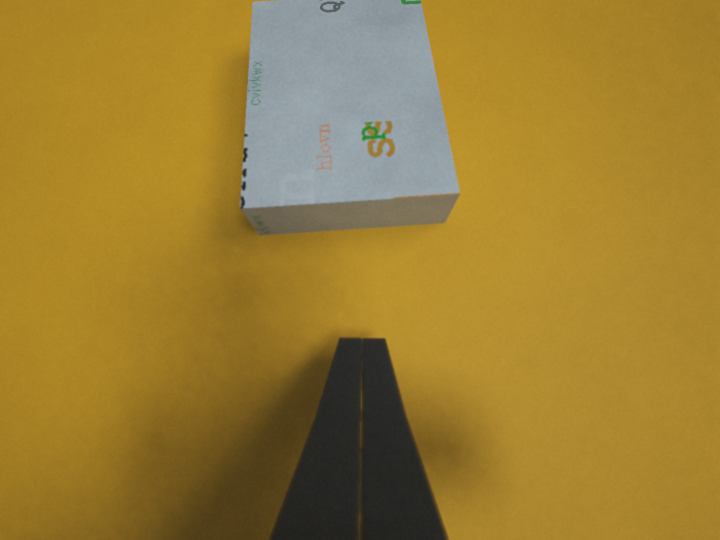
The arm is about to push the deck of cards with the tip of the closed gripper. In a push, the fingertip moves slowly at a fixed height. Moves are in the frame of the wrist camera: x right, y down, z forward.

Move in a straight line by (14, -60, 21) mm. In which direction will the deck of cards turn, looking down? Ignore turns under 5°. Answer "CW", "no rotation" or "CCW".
CCW
